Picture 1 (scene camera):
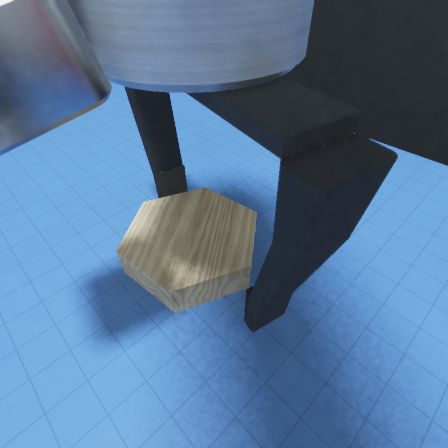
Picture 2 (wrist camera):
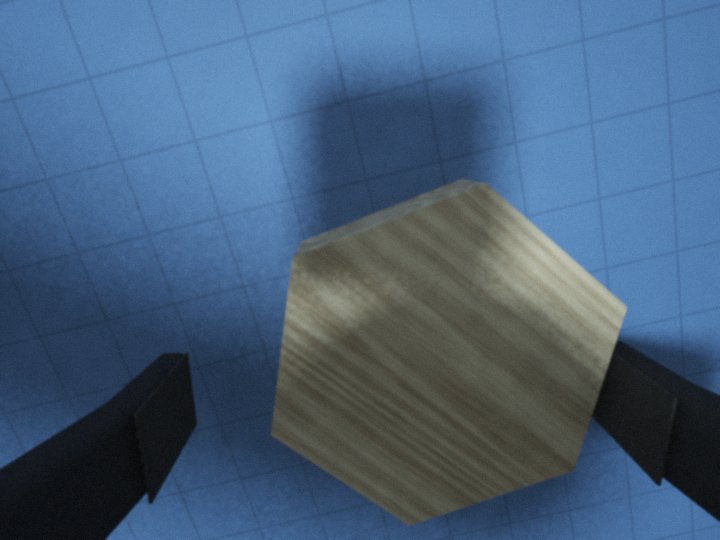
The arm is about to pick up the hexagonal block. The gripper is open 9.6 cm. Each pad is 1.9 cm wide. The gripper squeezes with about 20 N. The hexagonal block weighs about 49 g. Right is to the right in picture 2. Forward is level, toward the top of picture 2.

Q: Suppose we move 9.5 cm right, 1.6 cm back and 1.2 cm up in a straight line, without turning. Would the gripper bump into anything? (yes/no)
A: yes
